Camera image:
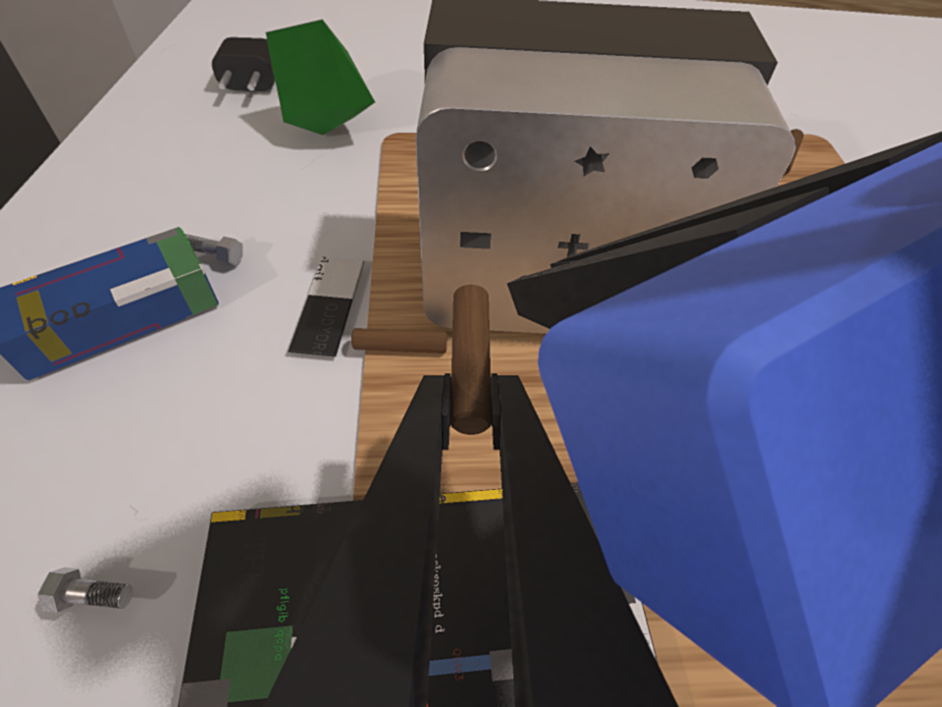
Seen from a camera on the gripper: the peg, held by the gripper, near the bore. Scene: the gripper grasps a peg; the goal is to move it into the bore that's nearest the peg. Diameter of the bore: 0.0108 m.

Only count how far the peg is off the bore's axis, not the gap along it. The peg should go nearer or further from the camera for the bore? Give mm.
Nearer, 2.9 mm.
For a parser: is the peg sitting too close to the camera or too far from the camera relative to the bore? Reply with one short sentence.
It is too far from the camera.
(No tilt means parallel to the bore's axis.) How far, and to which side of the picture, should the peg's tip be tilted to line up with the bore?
2° to the right
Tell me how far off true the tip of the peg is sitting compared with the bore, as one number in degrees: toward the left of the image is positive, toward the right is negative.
2°
